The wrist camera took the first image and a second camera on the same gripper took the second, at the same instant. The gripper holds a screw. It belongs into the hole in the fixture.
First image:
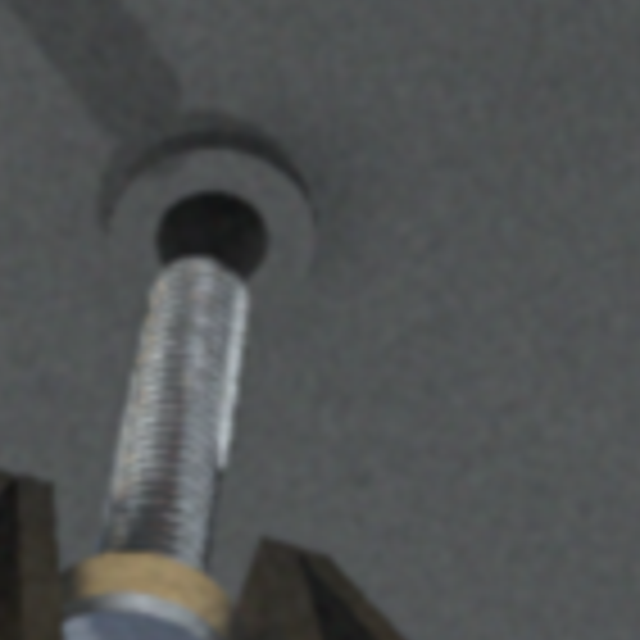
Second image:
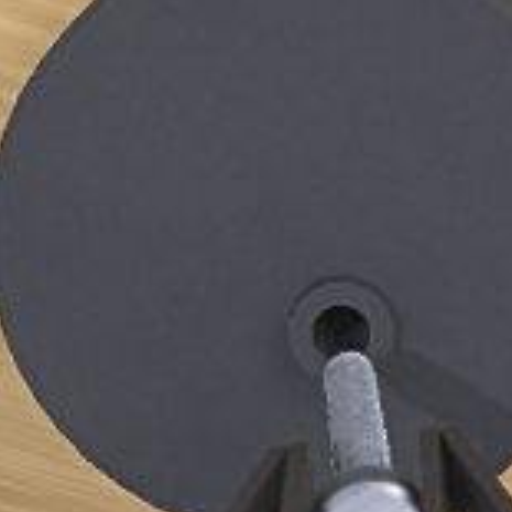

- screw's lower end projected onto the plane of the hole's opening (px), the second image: [352, 342]

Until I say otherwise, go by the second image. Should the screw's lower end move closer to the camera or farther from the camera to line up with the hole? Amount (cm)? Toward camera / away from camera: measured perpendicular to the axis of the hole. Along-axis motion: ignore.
closer, 0.08 cm

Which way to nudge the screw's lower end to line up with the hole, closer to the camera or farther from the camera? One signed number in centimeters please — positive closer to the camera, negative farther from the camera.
0.08

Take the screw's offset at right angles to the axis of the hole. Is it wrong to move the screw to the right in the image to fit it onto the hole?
Yes
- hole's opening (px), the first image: [212, 240]

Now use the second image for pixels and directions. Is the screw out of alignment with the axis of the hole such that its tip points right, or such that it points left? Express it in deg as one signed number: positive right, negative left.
-5

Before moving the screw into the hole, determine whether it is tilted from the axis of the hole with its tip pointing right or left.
left
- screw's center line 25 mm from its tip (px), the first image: [146, 589]
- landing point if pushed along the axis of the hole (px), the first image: [199, 218]
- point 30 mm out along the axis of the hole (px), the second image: [325, 475]
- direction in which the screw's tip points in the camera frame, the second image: [-0.07, -0.09, 0.99]
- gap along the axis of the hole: 0.79 cm
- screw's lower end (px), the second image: [349, 375]
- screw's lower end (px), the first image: [199, 298]
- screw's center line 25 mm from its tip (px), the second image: [365, 498]
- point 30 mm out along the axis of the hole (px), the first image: [214, 586]
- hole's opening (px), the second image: [341, 333]

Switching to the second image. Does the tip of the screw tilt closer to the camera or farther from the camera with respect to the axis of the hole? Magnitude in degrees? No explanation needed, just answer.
farther, 1°

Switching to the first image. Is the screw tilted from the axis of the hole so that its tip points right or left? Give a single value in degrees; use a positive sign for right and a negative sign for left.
5

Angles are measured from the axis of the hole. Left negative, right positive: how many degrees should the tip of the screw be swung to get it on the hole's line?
-5°

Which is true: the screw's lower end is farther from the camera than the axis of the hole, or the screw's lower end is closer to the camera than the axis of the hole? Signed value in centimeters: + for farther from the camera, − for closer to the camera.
-0.13

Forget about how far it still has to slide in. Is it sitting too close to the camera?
Yes
